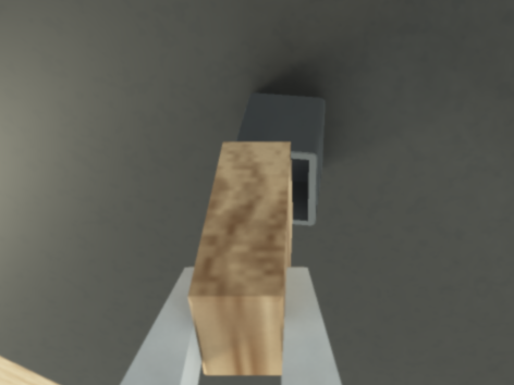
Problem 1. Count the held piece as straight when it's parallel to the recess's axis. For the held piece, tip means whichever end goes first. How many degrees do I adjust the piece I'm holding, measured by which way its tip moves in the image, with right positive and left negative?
4°
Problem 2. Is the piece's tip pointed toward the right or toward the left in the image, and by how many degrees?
Toward the left, 4°
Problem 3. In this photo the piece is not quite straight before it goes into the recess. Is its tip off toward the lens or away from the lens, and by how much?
Away from the lens, 9°
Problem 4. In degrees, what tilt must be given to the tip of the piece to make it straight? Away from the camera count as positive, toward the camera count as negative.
-9°
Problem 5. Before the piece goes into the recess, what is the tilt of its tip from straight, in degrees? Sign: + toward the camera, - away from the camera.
-9°
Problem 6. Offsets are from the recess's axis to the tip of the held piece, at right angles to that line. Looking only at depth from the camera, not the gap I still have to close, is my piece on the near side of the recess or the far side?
It's on the near side.
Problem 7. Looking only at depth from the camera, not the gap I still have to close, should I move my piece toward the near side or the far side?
Toward the far side.
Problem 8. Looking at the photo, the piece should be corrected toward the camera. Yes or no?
No
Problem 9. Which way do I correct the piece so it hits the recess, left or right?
right
